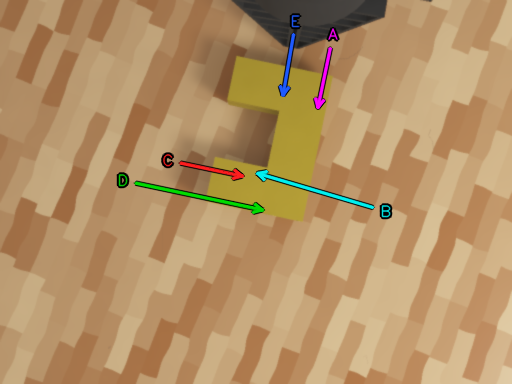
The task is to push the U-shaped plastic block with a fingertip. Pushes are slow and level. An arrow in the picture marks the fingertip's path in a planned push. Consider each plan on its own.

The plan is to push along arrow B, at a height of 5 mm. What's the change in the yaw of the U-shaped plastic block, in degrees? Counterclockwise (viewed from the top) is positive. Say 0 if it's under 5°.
-32

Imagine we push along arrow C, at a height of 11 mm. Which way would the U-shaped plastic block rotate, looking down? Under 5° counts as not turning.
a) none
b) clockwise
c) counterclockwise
c

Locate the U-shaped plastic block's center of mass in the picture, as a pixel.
(275, 141)
